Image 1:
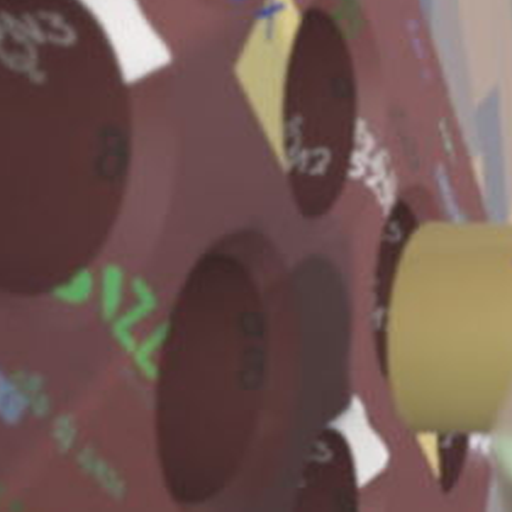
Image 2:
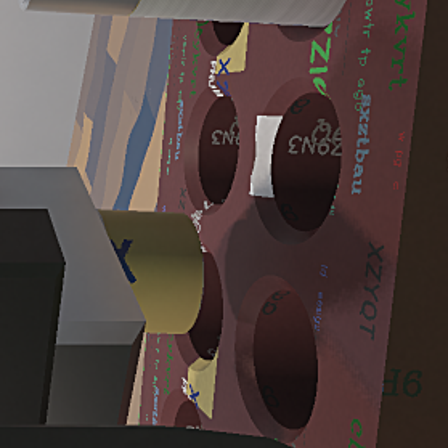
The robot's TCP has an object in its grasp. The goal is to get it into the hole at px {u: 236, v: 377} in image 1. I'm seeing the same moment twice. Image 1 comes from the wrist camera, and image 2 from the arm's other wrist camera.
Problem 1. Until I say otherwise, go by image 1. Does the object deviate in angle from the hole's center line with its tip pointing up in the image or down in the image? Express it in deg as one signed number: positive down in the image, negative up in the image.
1

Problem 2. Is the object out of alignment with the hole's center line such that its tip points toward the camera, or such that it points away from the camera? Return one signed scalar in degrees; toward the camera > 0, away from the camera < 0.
0

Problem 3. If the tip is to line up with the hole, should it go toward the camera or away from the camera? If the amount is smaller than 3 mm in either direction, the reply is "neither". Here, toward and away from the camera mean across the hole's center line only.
Toward

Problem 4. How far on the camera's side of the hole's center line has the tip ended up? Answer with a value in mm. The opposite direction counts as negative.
-13

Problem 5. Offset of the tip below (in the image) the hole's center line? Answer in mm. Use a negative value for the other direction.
-4

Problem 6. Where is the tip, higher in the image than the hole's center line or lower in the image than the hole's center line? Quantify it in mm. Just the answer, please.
4 mm higher
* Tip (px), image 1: (422, 326)
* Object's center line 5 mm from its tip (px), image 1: (480, 327)
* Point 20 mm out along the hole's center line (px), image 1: (502, 384)
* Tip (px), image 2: (181, 272)
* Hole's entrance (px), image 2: (271, 357)
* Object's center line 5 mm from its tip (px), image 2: (148, 271)
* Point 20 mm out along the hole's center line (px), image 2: (127, 349)
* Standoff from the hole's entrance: 9 mm
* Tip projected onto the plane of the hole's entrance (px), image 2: (242, 276)
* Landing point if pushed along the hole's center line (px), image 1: (314, 323)
